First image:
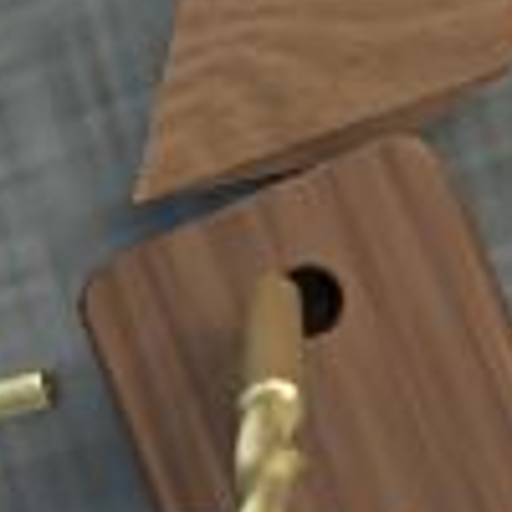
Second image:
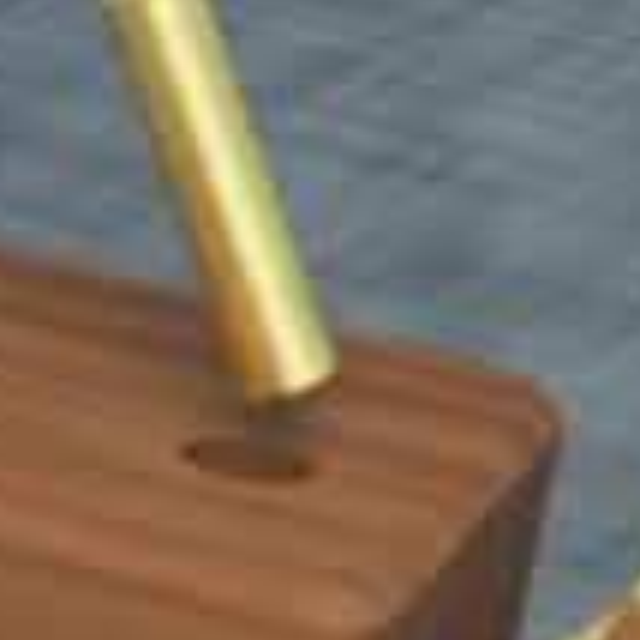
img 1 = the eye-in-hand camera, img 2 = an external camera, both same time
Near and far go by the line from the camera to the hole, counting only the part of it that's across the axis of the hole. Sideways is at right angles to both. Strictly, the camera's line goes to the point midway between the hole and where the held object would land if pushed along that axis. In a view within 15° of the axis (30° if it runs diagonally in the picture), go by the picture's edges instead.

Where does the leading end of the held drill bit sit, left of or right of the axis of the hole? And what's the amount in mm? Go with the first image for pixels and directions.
left, 3.7 mm
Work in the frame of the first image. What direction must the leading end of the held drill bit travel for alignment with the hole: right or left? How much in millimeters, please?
right, 3.7 mm
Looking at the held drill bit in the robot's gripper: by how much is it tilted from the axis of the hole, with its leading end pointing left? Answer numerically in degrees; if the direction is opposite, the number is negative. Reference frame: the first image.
11
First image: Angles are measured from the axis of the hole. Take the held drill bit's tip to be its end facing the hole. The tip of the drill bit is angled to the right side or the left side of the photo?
It is angled to the left side.
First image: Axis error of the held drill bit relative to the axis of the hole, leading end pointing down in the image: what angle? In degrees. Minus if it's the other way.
-26
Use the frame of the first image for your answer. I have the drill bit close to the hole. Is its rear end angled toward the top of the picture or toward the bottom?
Bottom
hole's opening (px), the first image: (306,301)
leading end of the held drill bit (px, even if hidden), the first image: (272,298)
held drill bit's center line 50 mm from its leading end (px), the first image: (270,487)
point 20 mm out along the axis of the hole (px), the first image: (274,291)
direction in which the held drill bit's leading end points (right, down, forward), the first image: [0.01, -0.46, 0.89]
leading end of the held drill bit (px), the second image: (293,389)
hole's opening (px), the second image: (249,455)
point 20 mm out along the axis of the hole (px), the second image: (293,212)
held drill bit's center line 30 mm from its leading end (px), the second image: (162,27)
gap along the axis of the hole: 4.8 mm
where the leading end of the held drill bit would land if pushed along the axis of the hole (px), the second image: (282,446)
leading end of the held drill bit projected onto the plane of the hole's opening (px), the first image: (280,301)
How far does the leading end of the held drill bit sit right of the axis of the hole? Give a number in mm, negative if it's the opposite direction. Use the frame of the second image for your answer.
2.3
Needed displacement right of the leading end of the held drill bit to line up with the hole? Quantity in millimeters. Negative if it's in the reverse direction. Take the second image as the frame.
-2.3
